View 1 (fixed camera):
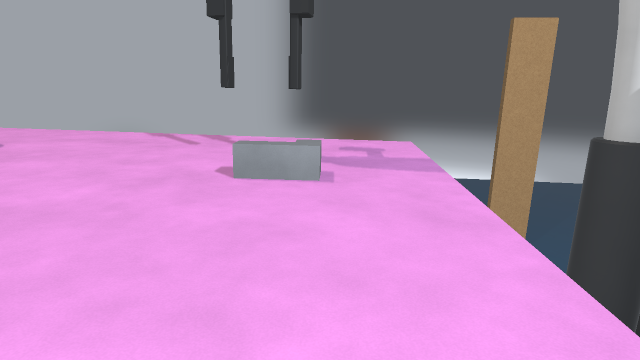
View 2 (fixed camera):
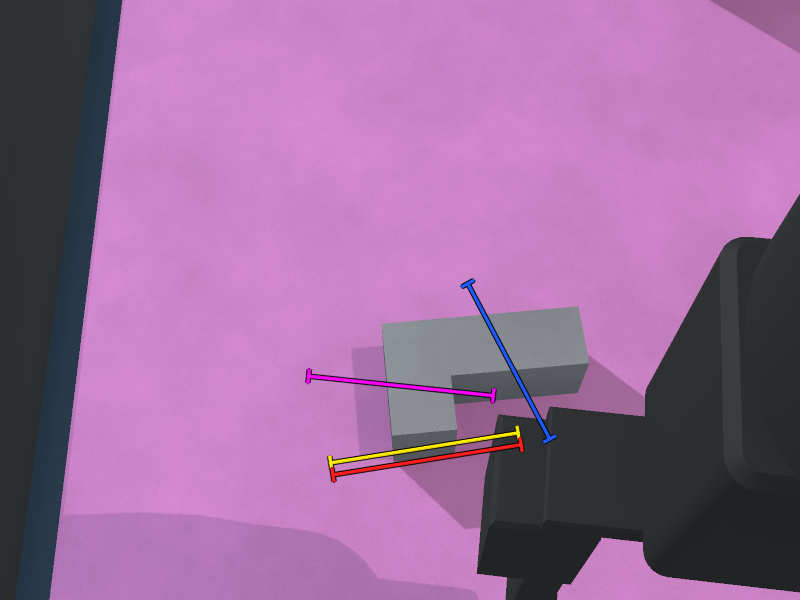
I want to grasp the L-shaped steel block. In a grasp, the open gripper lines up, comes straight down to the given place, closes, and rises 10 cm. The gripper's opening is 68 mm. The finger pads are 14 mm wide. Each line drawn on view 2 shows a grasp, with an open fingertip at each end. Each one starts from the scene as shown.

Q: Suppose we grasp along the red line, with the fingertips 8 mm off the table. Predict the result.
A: It's held firmly, and lifts cleanly.

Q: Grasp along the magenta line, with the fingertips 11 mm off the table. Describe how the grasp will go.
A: A finger hits the L-shaped steel block on the way in.
